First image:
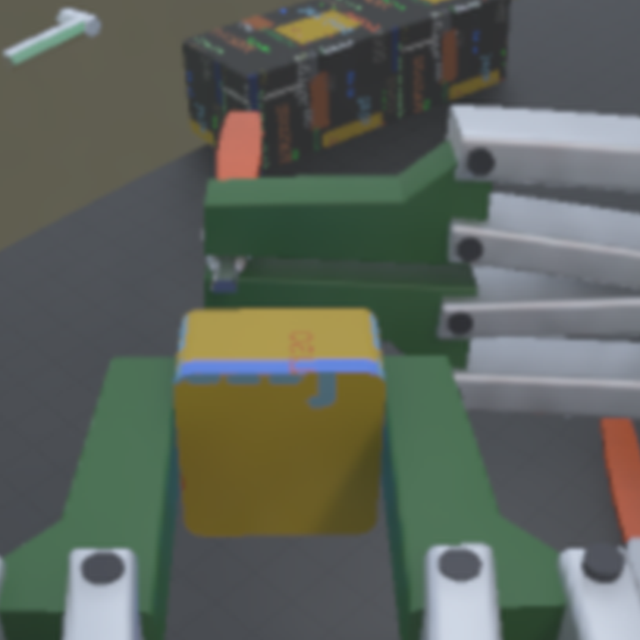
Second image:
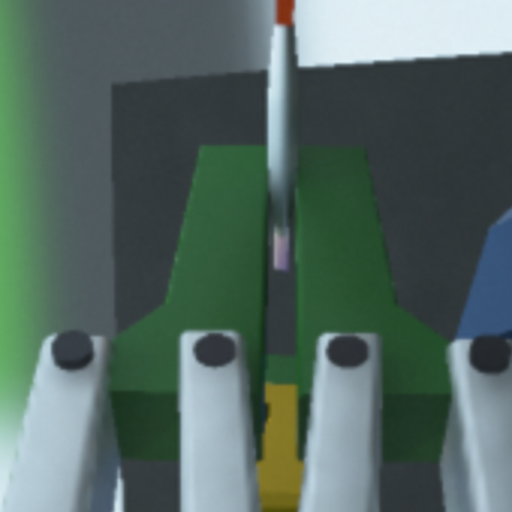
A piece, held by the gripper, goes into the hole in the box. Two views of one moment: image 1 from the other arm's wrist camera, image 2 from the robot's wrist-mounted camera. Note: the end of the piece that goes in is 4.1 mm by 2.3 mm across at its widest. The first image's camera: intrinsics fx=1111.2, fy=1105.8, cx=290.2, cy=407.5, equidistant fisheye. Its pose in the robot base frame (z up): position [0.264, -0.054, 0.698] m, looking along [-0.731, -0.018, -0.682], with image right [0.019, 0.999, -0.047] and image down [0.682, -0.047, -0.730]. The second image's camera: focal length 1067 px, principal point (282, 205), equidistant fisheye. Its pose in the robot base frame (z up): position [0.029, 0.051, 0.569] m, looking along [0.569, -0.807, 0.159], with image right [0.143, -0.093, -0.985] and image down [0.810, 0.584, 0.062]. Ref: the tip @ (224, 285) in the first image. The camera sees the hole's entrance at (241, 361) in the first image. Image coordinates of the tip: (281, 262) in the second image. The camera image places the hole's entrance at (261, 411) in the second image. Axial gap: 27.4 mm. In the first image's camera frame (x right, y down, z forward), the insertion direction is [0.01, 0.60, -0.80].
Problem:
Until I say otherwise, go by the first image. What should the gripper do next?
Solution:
Tilt the piece's rear end 2° toward the camera, pivoting on its tip. Roll it 2° clockwise, as seen from its rear end. Shift the piece 3.2 mm right and 4.2 mm toward the camera. Then guide it straight in.
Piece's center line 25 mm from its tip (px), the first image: (231, 220)
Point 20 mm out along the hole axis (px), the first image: (244, 287)
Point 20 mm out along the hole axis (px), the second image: (255, 316)
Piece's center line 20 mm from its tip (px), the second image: (283, 144)
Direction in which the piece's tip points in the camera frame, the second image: [-0.01, 0.80, 0.60]
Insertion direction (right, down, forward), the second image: [0.03, 0.81, 0.58]
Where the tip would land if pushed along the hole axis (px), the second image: (287, 396)
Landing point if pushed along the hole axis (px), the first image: (217, 385)
